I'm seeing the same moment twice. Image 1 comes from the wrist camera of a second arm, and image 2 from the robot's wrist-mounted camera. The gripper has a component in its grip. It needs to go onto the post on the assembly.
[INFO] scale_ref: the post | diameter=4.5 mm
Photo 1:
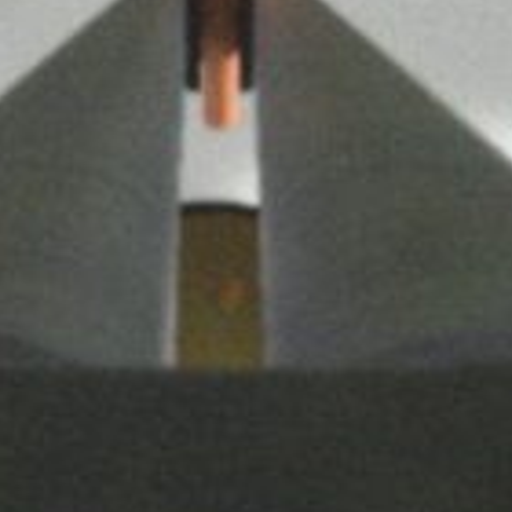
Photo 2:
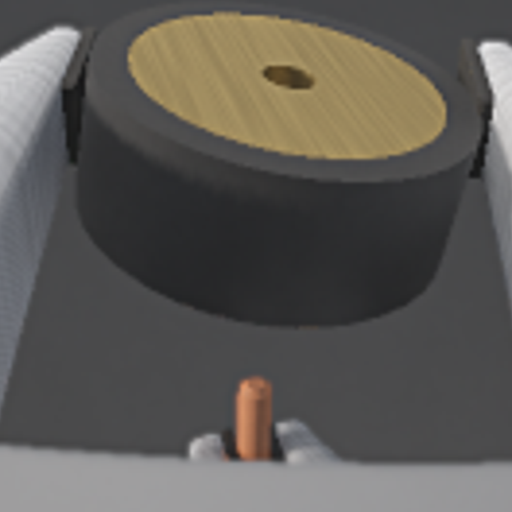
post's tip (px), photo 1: (219, 123)
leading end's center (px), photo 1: (230, 294)
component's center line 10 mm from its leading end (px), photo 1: (220, 330)
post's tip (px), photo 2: (255, 383)
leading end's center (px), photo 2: (260, 214)
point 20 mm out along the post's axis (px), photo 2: (258, 266)
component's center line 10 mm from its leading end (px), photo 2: (276, 139)
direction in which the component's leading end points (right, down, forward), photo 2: [-0.18, 0.87, 0.46]
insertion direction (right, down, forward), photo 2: [-0.02, 0.88, 0.47]
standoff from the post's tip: 31.8 mm
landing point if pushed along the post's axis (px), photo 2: (255, 414)
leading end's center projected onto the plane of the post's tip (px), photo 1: (232, 155)
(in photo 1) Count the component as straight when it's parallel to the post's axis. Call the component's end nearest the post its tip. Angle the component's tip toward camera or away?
toward
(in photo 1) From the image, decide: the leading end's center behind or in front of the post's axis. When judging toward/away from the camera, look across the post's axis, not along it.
in front
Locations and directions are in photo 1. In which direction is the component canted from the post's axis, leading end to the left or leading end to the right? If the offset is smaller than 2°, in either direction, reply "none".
right
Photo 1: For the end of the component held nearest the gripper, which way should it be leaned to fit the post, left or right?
right
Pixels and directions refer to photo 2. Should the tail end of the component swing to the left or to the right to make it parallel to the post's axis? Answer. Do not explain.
left
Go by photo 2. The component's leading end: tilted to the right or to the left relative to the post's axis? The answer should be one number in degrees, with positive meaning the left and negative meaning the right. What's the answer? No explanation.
9
